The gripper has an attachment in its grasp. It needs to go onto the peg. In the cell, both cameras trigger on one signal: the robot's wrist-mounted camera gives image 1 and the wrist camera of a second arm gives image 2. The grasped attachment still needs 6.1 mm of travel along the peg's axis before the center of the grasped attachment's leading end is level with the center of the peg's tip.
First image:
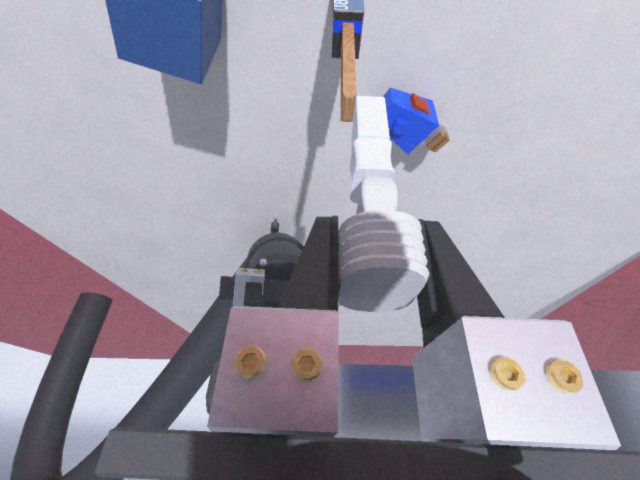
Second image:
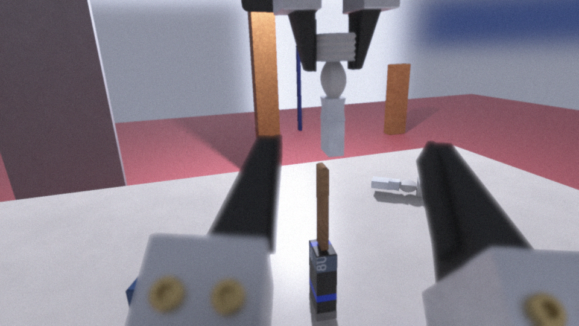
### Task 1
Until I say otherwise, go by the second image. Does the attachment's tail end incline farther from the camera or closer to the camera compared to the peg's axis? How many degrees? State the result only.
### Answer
0.0 degrees

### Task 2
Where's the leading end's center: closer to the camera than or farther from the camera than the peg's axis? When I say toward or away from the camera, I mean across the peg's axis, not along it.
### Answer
Farther

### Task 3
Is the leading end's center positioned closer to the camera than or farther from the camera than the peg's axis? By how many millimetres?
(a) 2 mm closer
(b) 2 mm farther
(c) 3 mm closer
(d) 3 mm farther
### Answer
d

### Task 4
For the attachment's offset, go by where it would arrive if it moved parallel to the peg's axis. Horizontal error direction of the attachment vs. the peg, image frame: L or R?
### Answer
R

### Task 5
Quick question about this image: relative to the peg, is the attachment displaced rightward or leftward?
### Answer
It's displaced rightward.

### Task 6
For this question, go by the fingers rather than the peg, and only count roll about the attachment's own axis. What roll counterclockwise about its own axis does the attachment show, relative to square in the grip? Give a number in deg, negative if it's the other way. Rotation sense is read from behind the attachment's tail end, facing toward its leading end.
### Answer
0.0

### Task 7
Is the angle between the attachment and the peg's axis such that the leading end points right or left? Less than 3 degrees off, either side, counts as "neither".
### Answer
neither
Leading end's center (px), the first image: (366, 118)
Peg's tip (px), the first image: (348, 109)
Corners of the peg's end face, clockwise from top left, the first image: (346, 97), (352, 97), (350, 121), (343, 121)
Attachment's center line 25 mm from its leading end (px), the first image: (370, 174)
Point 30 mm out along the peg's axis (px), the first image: (349, 174)
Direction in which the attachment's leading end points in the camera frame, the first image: [0.04, -0.84, 0.54]
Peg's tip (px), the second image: (322, 165)
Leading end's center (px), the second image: (332, 152)
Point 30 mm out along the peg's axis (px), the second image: (322, 109)
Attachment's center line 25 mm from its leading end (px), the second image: (332, 106)
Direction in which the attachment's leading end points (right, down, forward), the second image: [0.03, 0.95, 0.32]
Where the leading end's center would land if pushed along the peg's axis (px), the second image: (332, 163)
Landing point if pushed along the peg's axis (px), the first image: (366, 106)
